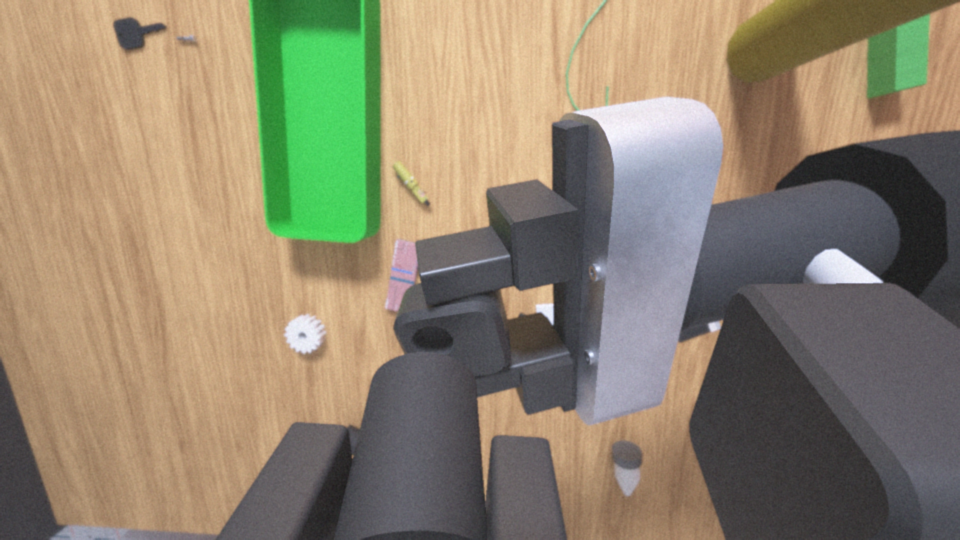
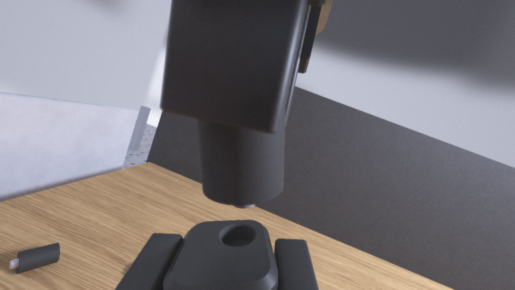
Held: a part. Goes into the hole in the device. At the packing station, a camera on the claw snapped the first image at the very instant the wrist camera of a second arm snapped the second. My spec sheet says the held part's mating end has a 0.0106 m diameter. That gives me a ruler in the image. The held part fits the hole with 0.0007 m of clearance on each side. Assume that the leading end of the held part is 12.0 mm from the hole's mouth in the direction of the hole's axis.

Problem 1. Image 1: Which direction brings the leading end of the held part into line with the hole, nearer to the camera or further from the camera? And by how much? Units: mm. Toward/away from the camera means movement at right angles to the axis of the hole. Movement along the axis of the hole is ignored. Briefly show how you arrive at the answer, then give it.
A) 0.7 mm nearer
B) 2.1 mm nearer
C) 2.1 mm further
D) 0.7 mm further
Image 1: tip at (425, 369), hole at (432, 342)
Image 2: tip at (244, 201), hole at (237, 234)
Let g be the gap along the axis, d the offset away from image 1's camera, and s the offset to the right in image 1
s ≈ -0.5 mm
In image 1 it looks 7.2 mm out along the axis: 0.71 g + 0.7 d = 7.2
In image 2 it looks 2.1 mm across the axis (right is positive): -0.9 d - 0.43 s = 2.1
Solving: g = 12.2 mm, d = -2.1 mm
Final answer: C
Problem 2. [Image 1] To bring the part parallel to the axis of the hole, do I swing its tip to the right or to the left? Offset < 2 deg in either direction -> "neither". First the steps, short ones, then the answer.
Tip at (425, 369)
30 mm back along its center line: (416, 491)
If it were straight, that would be at (402, 491)
The difference has a component of 13.8 px to the right
At about 5.2 px/mm, that's 13.8 / 5.2 = 2.7 mm
Its back end leans asin(2.7 / 30) = 5° that way, so its tip points to the left
Final answer: Right
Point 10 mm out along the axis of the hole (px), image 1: (428, 368)
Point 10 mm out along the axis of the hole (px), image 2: (237, 206)
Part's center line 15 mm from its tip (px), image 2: (242, 159)
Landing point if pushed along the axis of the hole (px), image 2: (243, 234)
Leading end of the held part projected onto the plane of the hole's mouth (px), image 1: (432, 337)
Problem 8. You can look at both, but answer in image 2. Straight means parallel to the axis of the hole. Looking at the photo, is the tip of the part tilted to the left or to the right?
To the right.
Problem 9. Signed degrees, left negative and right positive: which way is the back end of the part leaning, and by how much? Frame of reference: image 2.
-2°
